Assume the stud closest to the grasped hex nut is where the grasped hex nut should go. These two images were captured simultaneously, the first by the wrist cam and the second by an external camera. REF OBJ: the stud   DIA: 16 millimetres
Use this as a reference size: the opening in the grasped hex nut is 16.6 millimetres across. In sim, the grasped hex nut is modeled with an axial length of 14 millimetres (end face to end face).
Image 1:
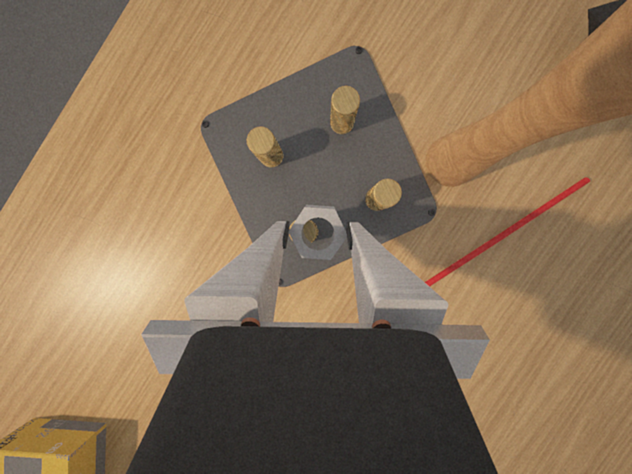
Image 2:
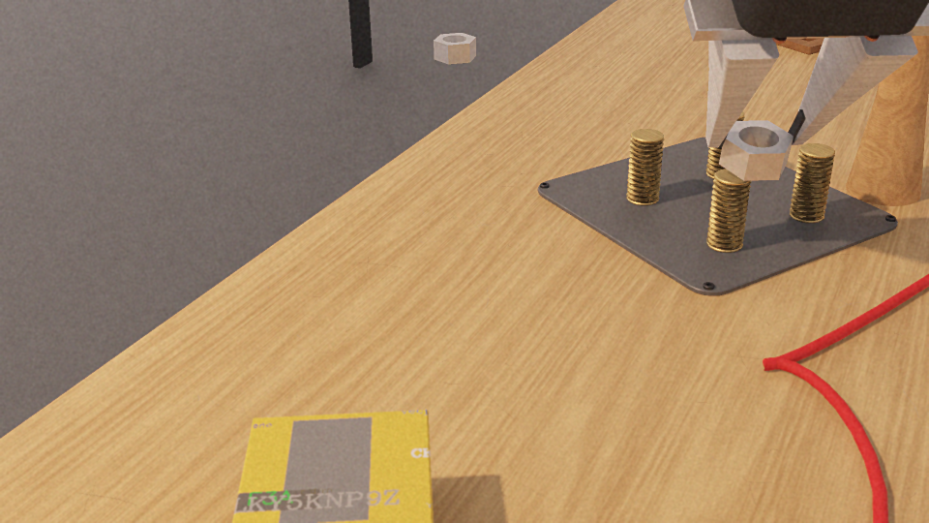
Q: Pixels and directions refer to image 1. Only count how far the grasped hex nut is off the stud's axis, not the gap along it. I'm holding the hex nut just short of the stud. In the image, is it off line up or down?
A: up
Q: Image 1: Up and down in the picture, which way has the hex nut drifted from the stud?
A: Up
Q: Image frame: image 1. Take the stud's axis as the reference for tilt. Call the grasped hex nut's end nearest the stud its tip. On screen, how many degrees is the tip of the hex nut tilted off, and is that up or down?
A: 10.0°, up
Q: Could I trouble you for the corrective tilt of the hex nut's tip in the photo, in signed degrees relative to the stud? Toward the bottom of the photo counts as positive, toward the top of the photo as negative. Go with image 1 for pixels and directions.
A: +10.0°
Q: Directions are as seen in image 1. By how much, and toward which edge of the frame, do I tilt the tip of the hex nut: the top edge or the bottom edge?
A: 10.0° toward the bottom edge
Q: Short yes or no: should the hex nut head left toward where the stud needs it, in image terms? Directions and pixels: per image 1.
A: Yes
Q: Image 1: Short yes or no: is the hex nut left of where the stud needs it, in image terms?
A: No
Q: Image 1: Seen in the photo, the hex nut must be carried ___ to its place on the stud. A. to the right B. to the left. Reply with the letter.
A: B
